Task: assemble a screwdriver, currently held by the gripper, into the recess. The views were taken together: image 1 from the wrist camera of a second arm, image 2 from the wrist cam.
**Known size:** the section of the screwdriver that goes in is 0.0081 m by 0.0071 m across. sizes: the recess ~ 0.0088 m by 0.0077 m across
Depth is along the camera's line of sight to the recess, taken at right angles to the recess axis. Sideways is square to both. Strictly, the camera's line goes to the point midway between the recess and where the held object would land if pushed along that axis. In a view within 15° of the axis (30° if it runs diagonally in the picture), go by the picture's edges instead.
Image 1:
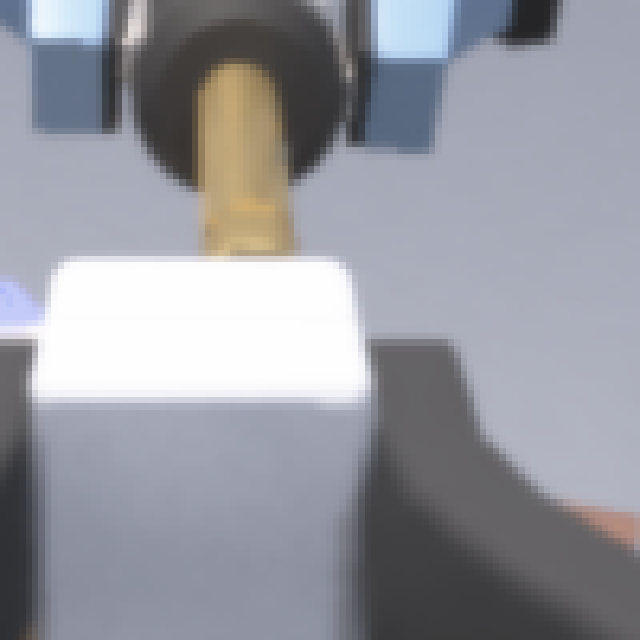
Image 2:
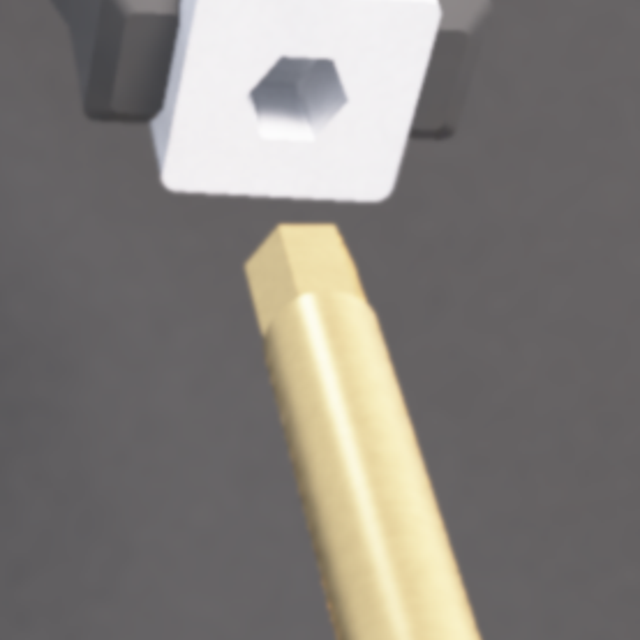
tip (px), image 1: (251, 284)
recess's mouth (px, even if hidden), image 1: (201, 393)
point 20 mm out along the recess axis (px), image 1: (201, 304)
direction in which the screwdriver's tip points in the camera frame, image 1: [-0.06, 0.32, -0.95]
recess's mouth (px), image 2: (297, 98)
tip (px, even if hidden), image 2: (298, 262)
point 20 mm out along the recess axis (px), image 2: (338, 226)
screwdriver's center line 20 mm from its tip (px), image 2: (344, 422)
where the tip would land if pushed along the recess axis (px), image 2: (250, 96)
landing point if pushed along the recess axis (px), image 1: (258, 394)
